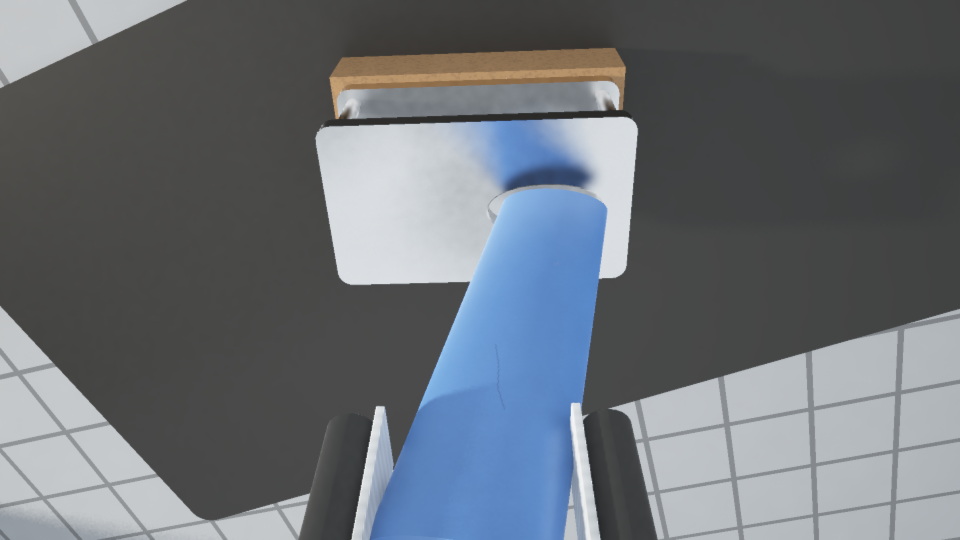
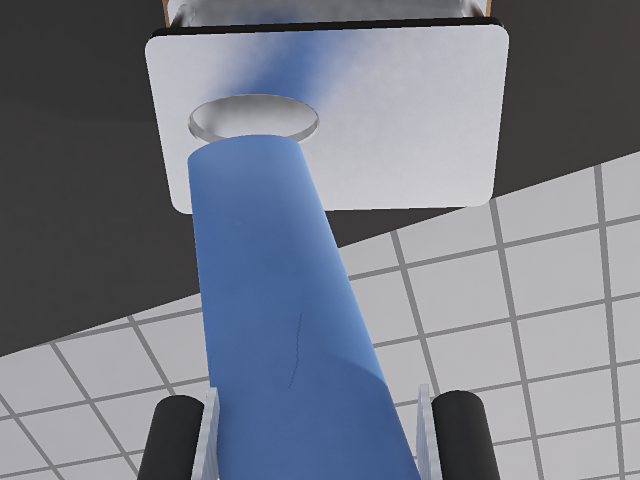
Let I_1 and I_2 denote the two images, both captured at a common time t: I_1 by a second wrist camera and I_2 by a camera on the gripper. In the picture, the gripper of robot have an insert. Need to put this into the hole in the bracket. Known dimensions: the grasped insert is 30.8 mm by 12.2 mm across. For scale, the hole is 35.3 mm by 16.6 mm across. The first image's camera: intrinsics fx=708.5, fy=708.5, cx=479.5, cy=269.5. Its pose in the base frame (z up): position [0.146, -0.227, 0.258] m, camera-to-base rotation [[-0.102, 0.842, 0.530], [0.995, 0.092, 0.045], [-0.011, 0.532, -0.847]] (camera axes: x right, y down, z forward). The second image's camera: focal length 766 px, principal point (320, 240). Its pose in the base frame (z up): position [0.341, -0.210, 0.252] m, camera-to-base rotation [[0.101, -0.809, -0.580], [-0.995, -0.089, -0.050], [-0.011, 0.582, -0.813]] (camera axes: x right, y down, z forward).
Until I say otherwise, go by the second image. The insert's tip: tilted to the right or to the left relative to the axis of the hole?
left
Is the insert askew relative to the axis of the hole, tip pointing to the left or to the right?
left
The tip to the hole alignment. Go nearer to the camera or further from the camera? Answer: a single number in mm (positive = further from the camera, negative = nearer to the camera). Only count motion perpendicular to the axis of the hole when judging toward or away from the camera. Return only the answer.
-5.5
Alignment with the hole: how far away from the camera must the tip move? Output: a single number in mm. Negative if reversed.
-5.5
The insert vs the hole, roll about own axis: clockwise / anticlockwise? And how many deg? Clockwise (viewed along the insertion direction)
0°
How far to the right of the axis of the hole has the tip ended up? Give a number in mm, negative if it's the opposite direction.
-0.9
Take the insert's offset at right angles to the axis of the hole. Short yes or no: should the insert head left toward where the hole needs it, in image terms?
No
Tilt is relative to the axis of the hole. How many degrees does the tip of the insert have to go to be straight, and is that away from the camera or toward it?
3°, toward the camera
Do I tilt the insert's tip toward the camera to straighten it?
Yes.
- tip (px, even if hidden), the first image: (554, 206)
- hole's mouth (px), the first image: (545, 210)
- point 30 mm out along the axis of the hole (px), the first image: (552, 260)
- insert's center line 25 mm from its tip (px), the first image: (543, 249)
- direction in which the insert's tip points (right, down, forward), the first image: [0.21, -0.53, 0.82]
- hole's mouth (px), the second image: (253, 123)
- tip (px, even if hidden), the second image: (244, 154)
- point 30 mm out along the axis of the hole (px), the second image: (243, 180)
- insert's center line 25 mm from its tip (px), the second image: (256, 203)
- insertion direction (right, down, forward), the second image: [0.01, -0.58, 0.81]
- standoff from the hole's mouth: 8.0 mm
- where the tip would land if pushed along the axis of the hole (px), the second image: (247, 140)
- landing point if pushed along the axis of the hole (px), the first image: (552, 194)
